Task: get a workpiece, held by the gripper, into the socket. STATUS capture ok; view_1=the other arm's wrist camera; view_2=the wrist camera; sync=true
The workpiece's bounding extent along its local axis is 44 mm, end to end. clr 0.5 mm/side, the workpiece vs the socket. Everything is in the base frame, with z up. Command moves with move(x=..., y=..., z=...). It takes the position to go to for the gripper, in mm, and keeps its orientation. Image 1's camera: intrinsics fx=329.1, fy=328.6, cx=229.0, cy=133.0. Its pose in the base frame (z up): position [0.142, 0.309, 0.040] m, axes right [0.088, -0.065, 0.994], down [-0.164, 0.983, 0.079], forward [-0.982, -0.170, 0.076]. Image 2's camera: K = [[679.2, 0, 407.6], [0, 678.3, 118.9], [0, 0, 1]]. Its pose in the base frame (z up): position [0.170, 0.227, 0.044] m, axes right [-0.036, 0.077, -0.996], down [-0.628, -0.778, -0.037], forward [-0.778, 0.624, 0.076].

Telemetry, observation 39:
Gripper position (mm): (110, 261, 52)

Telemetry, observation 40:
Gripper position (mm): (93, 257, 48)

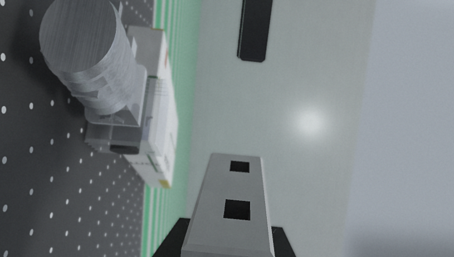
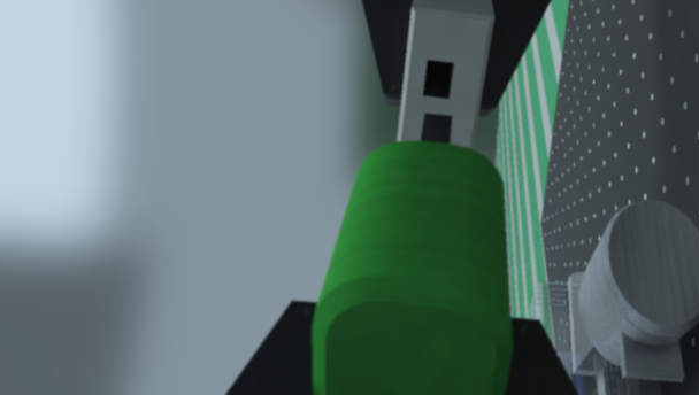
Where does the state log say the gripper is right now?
(93, 257, 48)
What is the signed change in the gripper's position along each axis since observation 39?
(-17, -4, -4)
